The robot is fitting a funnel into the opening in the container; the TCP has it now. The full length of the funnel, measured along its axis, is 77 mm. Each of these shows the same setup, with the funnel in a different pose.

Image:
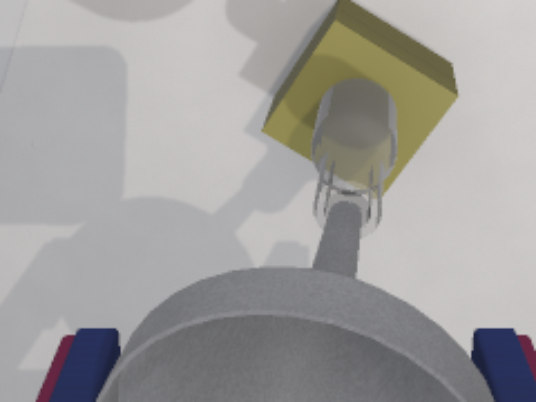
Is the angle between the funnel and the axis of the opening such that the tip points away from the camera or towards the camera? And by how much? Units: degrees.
0.0 degrees
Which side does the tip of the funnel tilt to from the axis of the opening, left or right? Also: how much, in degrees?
right, 2.8 degrees
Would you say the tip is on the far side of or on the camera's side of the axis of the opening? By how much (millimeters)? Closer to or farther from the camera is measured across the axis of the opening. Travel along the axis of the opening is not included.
camera's side, 5 mm
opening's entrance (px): (347, 211)

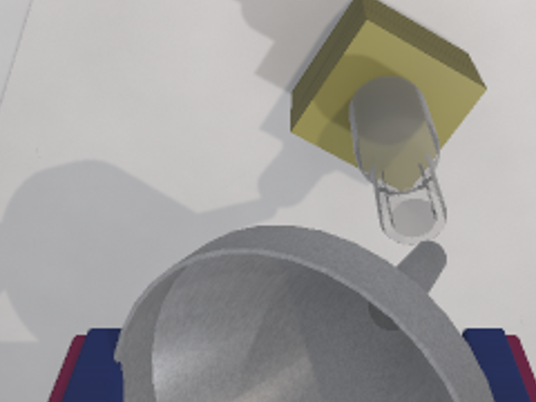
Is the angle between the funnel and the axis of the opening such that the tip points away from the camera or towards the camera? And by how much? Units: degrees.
away, 19.8 degrees
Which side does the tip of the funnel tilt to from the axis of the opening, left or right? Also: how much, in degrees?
right, 22.2 degrees
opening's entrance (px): (413, 218)

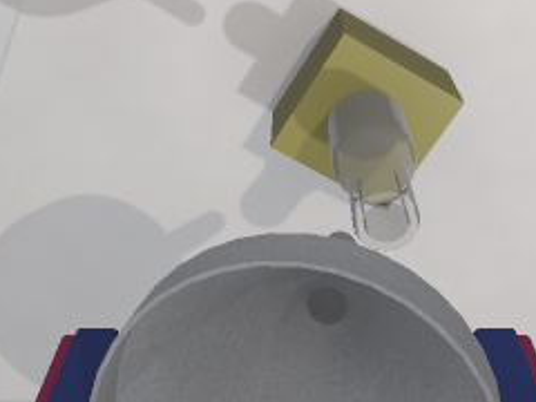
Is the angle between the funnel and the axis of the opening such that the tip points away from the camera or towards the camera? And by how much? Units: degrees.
away, 10.5 degrees
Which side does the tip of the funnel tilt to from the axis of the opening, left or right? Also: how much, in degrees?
right, 7.2 degrees
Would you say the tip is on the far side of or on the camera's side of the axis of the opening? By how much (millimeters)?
camera's side, 2 mm
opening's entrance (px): (386, 222)

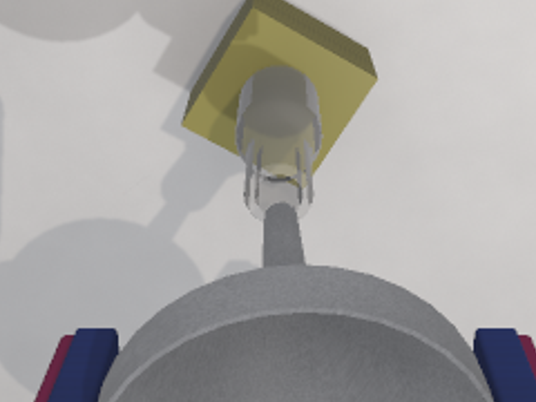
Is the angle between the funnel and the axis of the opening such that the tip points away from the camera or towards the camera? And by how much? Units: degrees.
away, 0.4 degrees
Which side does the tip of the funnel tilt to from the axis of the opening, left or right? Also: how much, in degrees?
left, 1.8 degrees
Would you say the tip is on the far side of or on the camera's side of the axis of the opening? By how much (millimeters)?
far side, 2 mm
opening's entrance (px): (278, 195)

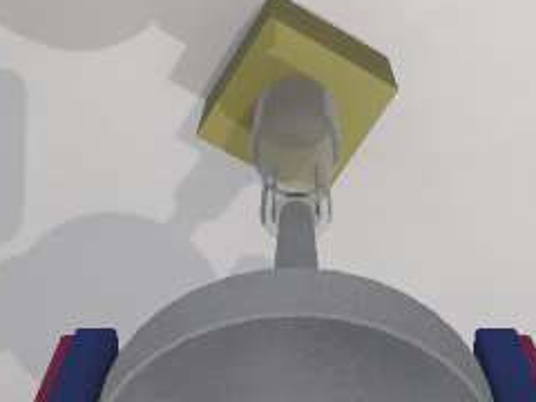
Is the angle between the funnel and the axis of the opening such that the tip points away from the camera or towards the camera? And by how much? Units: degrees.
0.0 degrees
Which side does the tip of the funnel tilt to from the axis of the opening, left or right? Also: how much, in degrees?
0.0 degrees
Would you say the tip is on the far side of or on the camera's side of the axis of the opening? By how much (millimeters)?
0 mm
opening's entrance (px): (296, 214)

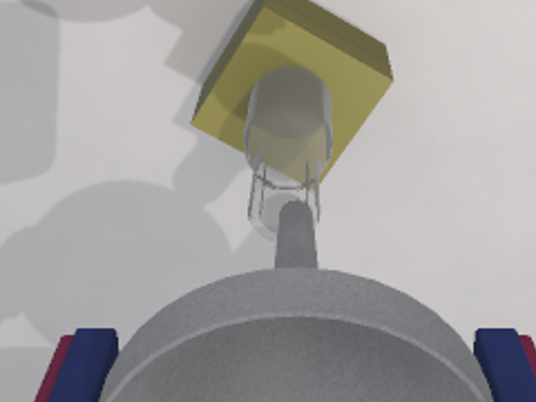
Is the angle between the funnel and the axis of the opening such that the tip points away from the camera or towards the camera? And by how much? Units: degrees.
away, 3.3 degrees
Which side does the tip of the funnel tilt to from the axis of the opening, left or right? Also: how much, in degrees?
left, 1.0 degrees
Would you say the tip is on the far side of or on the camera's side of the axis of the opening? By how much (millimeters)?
0 mm
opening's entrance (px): (283, 213)
